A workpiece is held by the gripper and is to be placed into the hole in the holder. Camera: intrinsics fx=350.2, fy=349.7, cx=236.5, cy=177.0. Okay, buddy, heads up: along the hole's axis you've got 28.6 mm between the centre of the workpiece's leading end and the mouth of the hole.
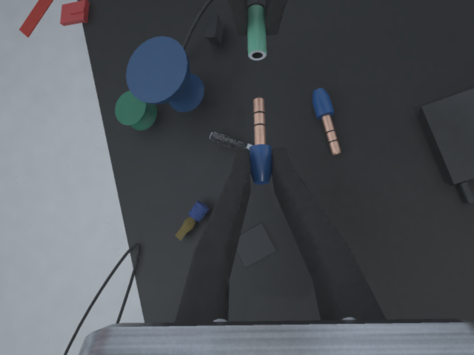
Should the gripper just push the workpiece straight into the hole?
Yes. It's lined up and straight, so push it straight in.
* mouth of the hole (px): (257, 55)
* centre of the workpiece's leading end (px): (258, 98)
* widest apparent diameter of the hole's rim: 11 px
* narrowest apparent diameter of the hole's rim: 6 px
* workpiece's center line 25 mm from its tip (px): (260, 139)
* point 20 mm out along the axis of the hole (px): (258, 85)
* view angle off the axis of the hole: 57°
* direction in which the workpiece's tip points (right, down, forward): [-0.02, -0.97, 0.23]
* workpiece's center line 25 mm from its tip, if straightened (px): (260, 139)
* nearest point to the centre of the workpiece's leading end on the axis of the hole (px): (258, 98)
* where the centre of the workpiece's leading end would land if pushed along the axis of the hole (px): (257, 55)
